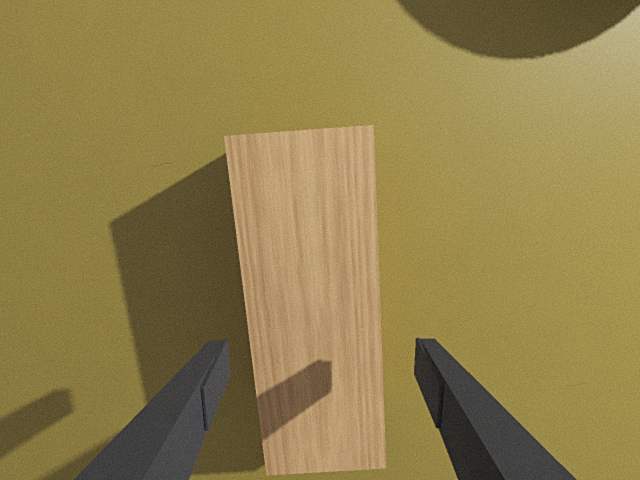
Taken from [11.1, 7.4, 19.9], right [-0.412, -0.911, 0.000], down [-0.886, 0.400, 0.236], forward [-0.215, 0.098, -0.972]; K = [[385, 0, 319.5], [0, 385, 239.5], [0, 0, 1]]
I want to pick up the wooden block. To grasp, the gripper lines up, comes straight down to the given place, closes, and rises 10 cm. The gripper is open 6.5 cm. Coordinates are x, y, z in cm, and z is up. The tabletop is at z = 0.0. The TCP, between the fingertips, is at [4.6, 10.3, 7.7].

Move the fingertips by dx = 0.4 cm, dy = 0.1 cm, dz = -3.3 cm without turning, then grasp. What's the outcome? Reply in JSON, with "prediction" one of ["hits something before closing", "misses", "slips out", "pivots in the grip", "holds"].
{"prediction": "holds"}

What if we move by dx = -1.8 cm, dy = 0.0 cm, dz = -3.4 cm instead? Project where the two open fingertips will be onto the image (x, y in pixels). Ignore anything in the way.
[265, 349] and [410, 347]

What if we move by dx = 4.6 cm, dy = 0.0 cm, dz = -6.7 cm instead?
[217, 209] and [348, 208]

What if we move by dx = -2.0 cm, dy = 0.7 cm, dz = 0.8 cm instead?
[232, 423] and [421, 422]

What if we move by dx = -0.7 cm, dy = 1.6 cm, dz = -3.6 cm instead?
[223, 341] and [367, 339]

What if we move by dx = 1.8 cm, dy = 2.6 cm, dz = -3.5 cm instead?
[176, 301] and [324, 300]

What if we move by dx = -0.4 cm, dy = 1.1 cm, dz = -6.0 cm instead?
[241, 309] and [369, 308]

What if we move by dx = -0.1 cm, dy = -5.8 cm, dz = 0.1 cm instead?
[385, 298] and [580, 297]
